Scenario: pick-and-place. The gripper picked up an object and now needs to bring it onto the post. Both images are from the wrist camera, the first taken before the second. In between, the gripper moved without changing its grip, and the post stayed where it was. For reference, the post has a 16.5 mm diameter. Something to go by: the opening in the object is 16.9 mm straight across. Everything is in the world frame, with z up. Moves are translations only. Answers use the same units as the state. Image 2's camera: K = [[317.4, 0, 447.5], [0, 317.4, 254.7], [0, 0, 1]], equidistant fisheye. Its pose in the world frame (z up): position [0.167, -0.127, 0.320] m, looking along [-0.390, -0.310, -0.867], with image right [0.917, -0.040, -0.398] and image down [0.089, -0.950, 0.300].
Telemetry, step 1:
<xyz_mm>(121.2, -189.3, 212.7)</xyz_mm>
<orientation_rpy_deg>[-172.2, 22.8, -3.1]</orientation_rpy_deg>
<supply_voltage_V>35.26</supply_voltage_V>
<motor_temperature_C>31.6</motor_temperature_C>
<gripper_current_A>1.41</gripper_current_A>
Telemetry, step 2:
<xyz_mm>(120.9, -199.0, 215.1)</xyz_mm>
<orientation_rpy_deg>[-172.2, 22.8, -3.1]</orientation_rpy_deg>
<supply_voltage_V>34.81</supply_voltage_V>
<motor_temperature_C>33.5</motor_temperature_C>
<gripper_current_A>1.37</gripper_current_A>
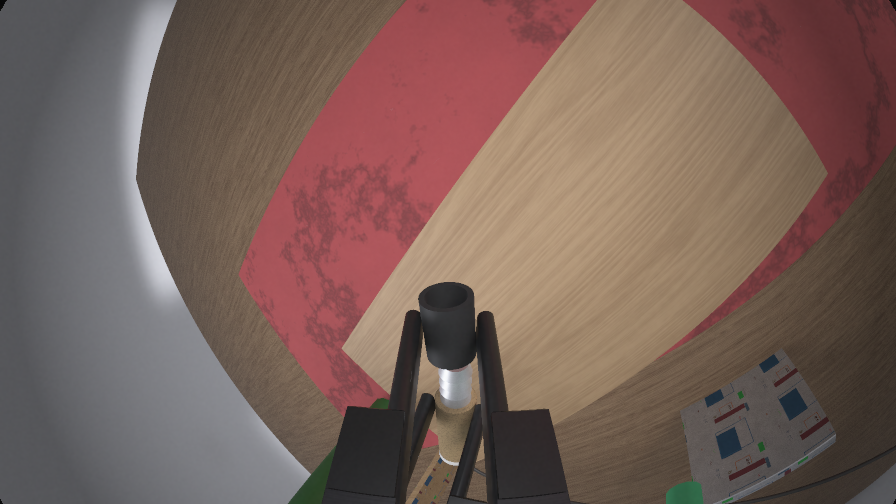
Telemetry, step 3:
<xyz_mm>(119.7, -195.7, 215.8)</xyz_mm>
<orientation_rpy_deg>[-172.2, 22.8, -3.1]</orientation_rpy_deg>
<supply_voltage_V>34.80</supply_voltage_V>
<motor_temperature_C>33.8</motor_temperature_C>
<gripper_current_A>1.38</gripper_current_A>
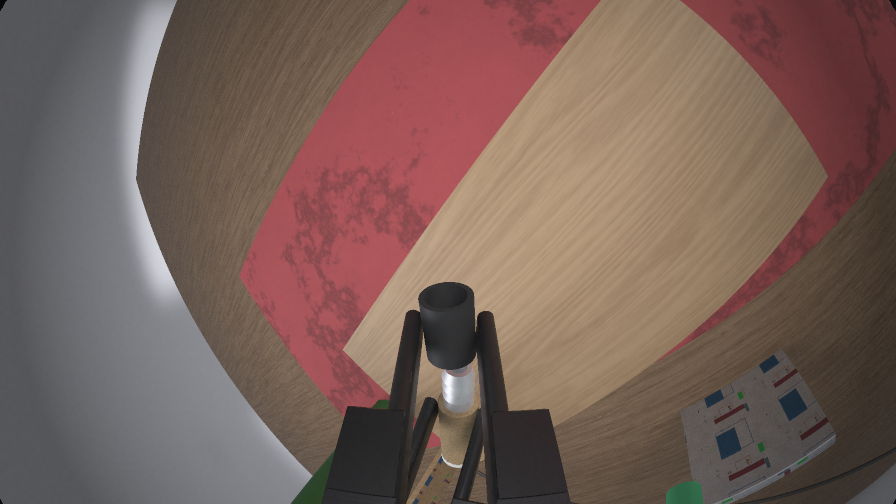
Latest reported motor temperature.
33.8 C
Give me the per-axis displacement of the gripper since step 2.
(-1.2, 3.3, 0.7)
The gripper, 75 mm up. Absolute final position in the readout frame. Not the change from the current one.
(119.7, -195.7, 290.8)
